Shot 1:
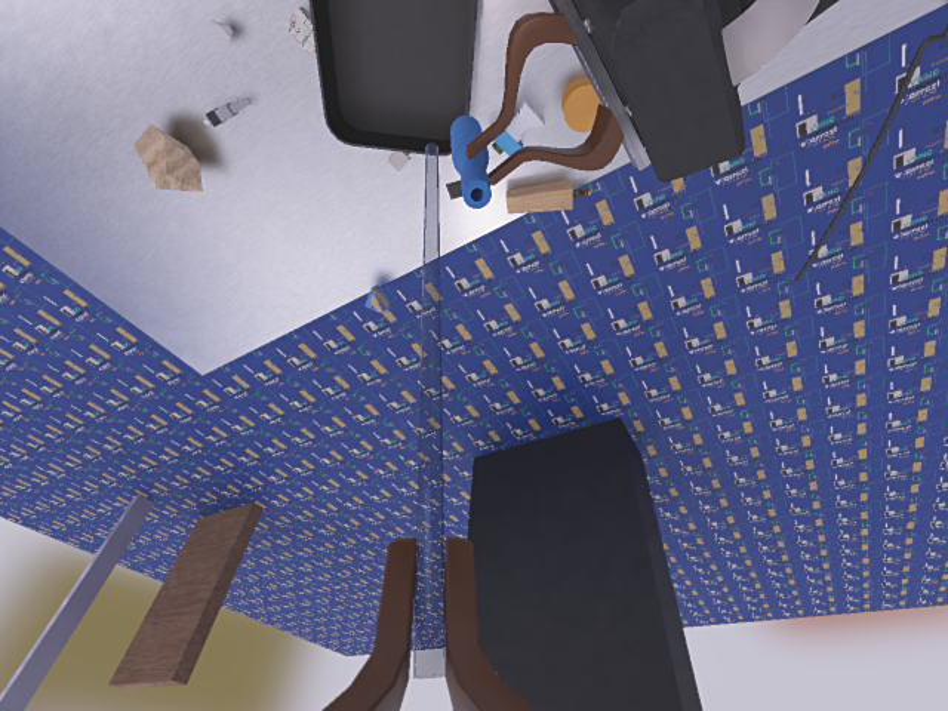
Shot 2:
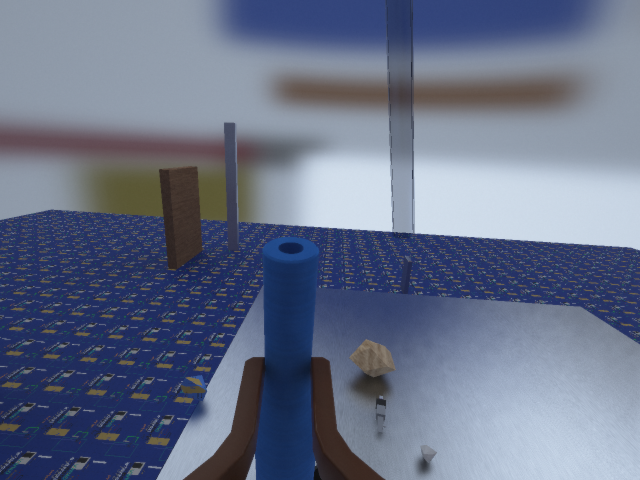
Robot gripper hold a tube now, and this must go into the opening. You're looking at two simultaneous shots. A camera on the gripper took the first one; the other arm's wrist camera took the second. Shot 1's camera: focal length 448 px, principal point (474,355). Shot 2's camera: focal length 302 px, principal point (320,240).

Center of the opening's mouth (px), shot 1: (477,195)
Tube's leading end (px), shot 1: (432,149)
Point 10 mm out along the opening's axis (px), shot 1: (478,203)
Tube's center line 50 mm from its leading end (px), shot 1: (431,229)
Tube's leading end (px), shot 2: (403,235)
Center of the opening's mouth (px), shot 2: (291,247)
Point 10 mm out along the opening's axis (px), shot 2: (292,201)
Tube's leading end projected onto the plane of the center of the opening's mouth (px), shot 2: (401,246)
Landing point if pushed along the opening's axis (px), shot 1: (432,147)
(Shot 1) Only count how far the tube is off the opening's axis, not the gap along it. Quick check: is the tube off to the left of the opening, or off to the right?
It's off to the left.
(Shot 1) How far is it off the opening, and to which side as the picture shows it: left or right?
16 mm to the left
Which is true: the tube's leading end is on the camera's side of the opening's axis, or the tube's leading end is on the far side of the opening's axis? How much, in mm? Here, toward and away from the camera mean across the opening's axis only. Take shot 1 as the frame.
Camera's side, 18 mm
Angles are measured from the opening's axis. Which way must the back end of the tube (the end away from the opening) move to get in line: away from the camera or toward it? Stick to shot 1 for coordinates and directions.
Toward it
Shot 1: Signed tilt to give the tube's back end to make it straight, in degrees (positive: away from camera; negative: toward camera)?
-12°
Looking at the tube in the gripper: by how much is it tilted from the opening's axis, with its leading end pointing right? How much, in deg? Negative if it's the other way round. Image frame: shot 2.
+11
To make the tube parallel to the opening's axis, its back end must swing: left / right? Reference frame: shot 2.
Right
